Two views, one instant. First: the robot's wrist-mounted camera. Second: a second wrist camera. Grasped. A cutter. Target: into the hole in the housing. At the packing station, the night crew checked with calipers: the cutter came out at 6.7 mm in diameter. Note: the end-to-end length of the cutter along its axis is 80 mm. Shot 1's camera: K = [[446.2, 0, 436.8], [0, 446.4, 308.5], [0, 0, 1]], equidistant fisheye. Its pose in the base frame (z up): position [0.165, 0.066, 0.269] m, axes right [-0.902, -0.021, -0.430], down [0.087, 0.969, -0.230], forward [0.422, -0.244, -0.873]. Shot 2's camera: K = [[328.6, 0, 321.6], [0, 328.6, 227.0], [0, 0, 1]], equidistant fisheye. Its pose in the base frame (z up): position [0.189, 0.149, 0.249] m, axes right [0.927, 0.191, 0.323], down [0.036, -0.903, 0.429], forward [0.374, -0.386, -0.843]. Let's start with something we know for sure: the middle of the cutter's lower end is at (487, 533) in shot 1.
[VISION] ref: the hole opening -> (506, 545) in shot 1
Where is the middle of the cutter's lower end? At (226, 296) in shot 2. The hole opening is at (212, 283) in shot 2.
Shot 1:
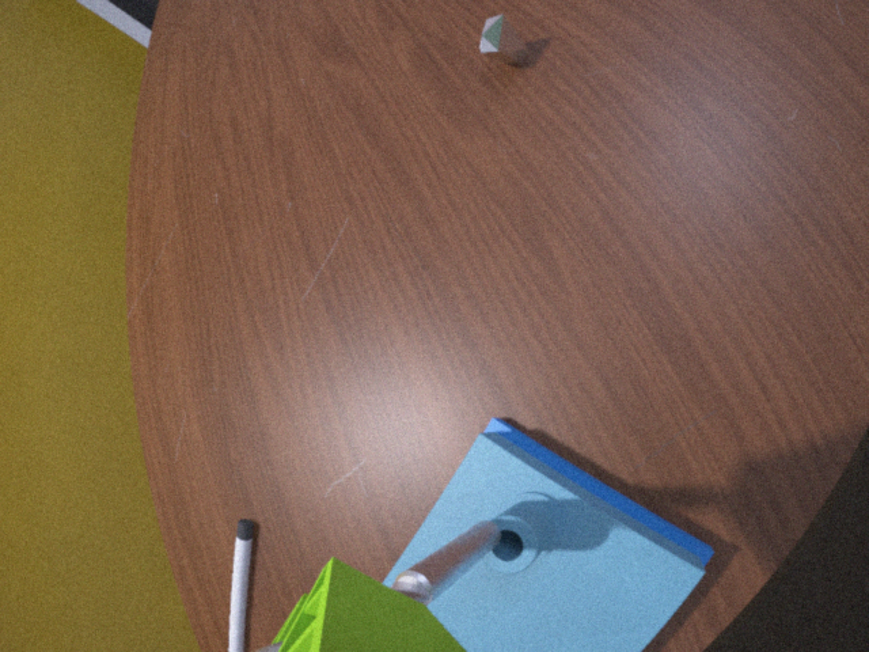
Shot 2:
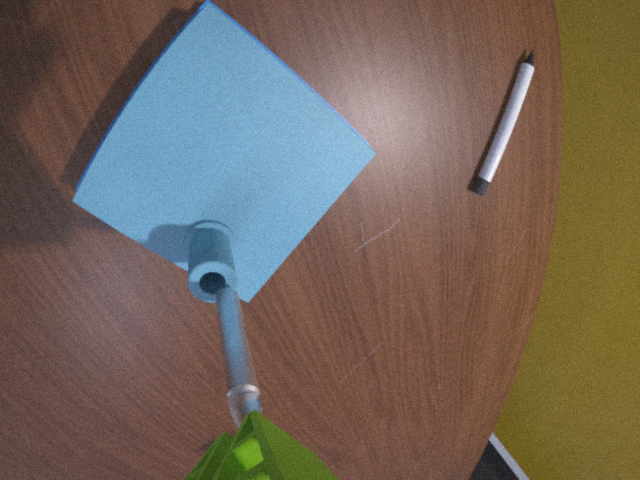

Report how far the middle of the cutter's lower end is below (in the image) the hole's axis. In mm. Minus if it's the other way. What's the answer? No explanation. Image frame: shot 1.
-3.1
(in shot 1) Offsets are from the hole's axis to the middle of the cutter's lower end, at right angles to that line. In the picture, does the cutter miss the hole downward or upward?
It misses upward in the picture.
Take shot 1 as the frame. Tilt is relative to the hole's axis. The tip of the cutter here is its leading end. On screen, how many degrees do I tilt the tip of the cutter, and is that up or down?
2°, down
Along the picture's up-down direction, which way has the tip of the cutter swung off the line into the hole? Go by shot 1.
Upward
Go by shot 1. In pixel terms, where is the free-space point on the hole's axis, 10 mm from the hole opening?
(492, 557)
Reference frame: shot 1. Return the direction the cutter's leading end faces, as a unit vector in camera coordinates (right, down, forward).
[0.42, 0.20, 0.89]
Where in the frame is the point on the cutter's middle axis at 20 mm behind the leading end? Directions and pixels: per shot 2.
(234, 344)
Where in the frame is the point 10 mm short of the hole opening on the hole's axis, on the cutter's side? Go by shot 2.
(214, 305)
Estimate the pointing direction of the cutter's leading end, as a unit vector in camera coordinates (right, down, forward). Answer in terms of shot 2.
[-0.32, -0.40, 0.86]
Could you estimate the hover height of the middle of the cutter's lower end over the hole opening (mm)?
2.0 mm
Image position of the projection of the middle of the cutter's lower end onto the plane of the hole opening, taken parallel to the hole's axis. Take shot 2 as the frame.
(226, 291)
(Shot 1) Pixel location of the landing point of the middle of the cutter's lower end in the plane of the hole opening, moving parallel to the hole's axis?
(490, 531)
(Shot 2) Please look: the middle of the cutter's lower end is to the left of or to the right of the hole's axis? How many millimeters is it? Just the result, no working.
right, 3.6 mm
